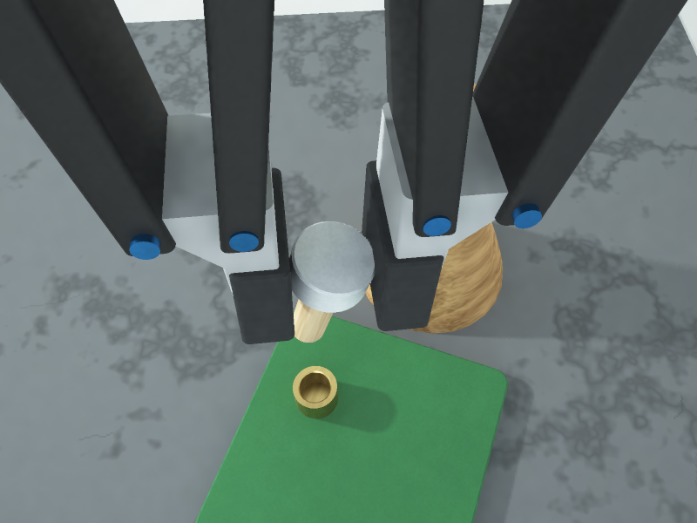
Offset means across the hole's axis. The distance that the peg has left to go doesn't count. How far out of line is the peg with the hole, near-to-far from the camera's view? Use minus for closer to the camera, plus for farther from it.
-1.2 mm

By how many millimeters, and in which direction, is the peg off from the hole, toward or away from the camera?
1.2 mm toward the camera

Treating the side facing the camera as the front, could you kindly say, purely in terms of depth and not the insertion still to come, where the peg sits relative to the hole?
In front of it

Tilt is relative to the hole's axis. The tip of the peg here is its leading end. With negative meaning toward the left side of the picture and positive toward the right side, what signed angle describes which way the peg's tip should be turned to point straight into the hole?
+12.9°

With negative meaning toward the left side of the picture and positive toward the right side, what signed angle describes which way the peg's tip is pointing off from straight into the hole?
-12.9°

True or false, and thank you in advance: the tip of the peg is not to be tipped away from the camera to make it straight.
True

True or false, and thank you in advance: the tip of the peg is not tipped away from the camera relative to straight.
False

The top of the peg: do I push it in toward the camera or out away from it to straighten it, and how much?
Out away from the camera, 4.1 degrees

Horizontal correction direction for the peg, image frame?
left
